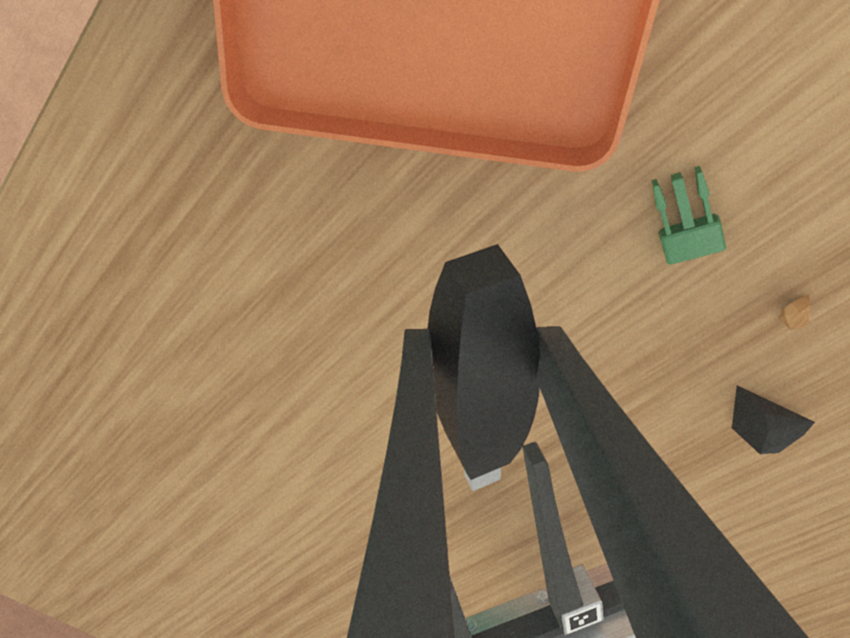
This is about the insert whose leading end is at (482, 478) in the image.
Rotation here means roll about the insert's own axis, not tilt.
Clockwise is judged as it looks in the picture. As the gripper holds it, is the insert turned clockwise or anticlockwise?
anticlockwise
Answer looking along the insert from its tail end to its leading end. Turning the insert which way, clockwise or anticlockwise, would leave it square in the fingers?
clockwise
